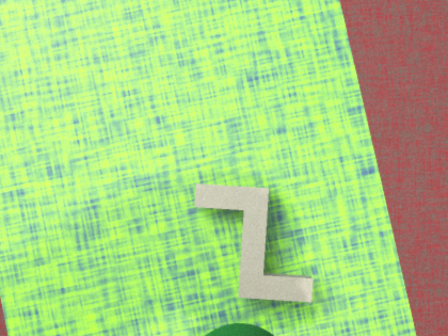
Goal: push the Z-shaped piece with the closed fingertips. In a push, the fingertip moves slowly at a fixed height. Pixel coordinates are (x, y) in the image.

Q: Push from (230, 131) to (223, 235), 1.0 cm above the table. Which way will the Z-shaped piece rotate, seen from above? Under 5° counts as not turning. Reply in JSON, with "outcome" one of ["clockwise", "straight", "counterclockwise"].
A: {"outcome": "counterclockwise"}
